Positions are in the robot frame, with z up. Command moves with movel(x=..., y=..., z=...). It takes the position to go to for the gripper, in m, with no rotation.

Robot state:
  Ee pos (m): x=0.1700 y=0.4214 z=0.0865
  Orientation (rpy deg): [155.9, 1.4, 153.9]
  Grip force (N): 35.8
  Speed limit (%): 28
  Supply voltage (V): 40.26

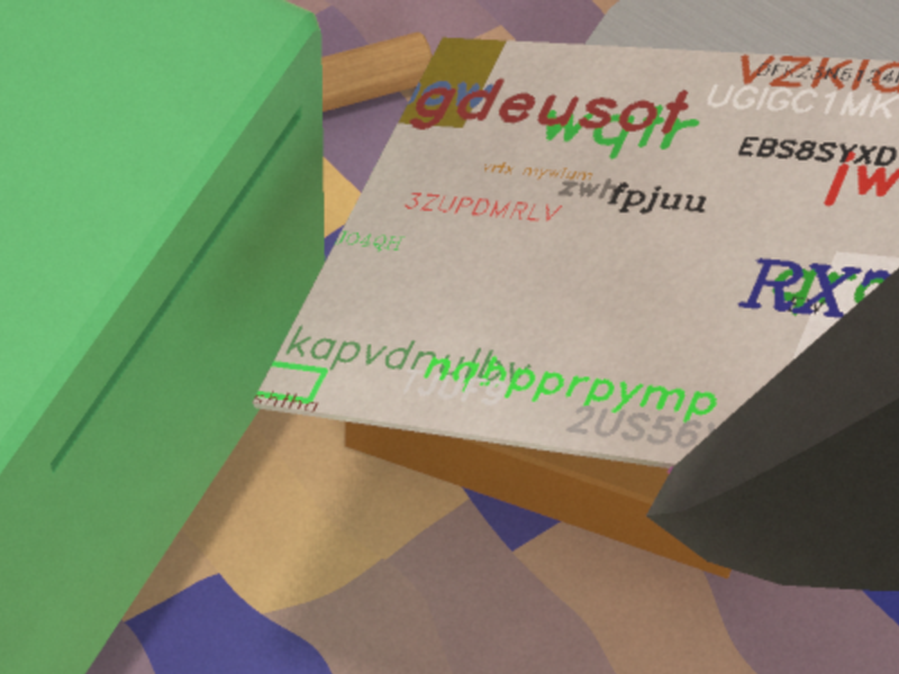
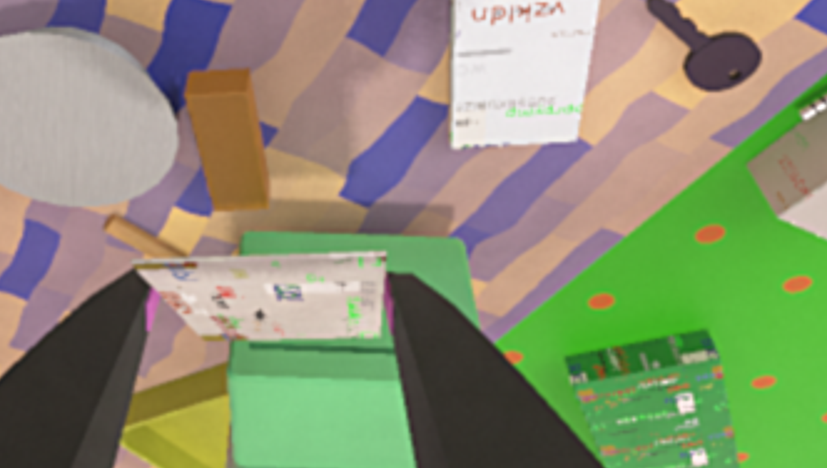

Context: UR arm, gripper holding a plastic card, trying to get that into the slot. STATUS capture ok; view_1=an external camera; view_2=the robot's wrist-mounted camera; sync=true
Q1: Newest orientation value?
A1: [155.9, 1.4, 153.9]
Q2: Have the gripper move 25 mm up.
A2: movel(x=0.1700, y=0.4214, z=0.1115)
